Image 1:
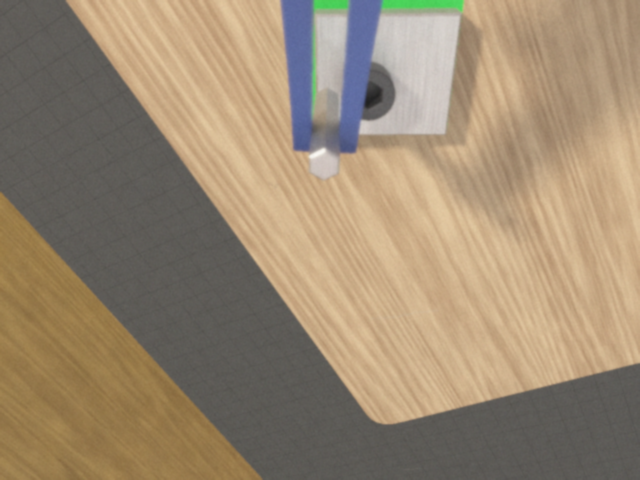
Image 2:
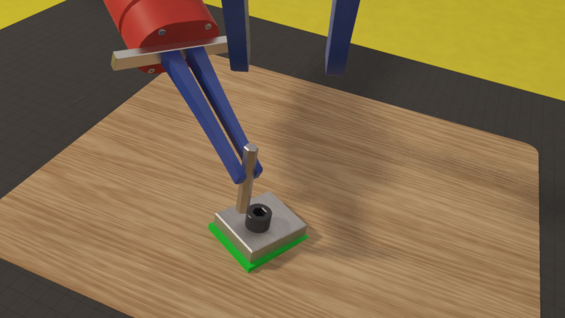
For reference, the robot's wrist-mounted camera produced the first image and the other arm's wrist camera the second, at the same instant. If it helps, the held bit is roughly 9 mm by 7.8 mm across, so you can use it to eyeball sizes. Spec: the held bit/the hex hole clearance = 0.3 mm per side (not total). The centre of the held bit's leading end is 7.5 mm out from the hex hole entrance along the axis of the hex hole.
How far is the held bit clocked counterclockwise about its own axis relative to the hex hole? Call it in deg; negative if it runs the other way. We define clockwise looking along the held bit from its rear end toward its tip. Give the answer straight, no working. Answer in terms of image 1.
-3

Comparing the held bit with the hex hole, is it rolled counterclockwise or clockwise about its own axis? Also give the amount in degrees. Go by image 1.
3° clockwise

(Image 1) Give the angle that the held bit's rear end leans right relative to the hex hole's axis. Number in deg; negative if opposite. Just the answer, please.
0

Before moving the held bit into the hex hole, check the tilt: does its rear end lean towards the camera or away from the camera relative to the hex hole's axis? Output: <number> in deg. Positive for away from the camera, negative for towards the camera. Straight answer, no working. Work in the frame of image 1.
0

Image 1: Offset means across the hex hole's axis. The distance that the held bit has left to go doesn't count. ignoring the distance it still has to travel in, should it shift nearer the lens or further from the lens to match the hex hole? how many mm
further from the lens, 3 mm

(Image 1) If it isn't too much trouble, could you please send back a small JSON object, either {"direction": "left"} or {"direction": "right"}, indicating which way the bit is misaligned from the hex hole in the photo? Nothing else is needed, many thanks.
{"direction": "left"}
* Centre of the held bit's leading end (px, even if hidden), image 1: [326, 99]
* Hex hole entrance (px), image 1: [369, 96]
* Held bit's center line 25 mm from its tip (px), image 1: [325, 126]
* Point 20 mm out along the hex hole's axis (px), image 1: [373, 115]
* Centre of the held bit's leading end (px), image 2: [242, 210]
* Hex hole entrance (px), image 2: [259, 211]
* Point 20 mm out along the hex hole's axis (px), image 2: [263, 189]
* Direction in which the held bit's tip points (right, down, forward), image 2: [-0.15, 0.80, 0.58]
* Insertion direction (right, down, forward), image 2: [-0.15, 0.80, 0.58]
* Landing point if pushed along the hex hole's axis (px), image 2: [241, 218]
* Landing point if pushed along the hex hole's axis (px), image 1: [327, 93]
